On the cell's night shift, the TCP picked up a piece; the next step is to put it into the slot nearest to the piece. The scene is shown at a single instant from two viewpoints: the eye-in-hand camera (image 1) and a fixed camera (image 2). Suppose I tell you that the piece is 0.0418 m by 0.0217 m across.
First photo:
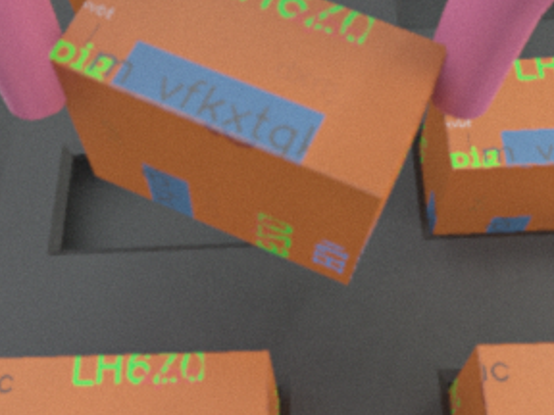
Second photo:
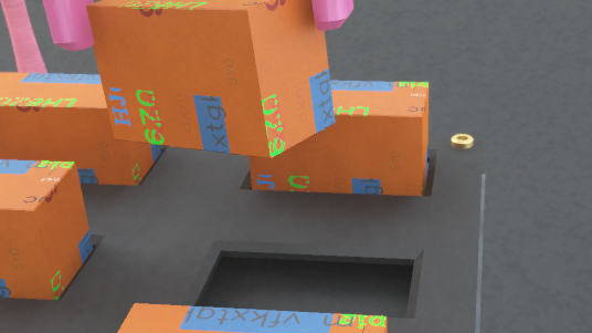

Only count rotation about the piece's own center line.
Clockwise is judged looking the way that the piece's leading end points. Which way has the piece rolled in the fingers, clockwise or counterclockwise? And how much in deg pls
25° clockwise
